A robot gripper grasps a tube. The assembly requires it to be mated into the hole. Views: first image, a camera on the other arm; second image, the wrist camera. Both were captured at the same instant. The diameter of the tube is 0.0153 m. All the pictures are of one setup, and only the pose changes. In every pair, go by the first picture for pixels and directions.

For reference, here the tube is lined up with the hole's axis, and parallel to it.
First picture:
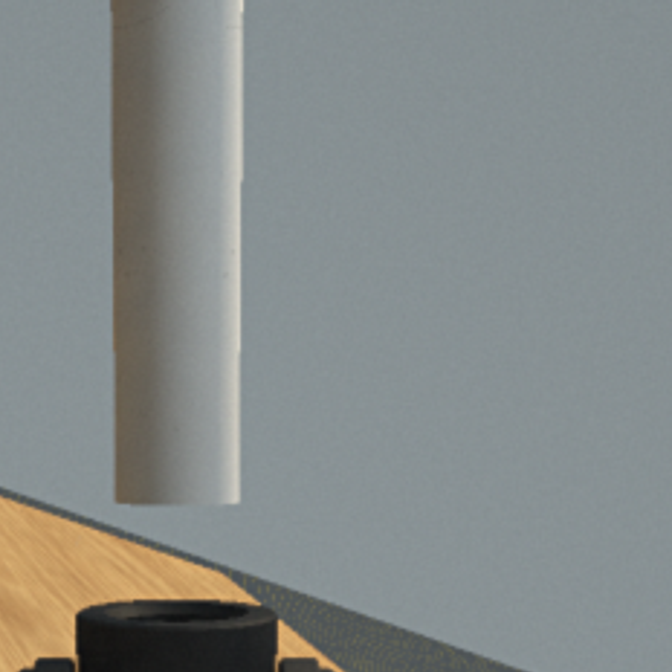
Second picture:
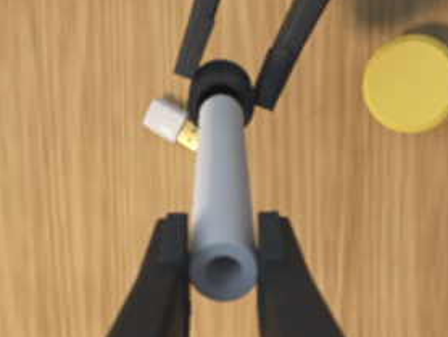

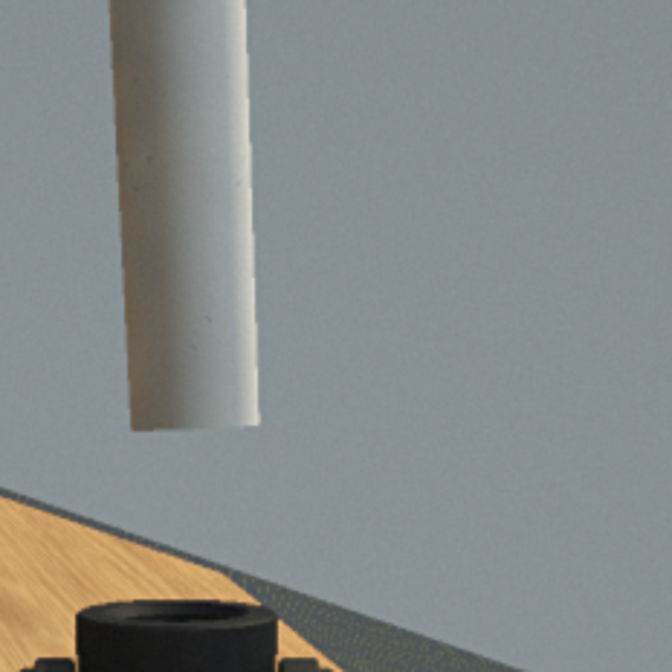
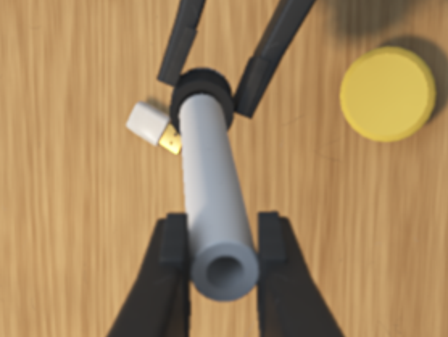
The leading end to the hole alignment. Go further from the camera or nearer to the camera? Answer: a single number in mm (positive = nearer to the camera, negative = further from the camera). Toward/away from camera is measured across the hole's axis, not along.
-5.0
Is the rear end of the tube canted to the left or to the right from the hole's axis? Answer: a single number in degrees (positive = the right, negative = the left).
-2.6
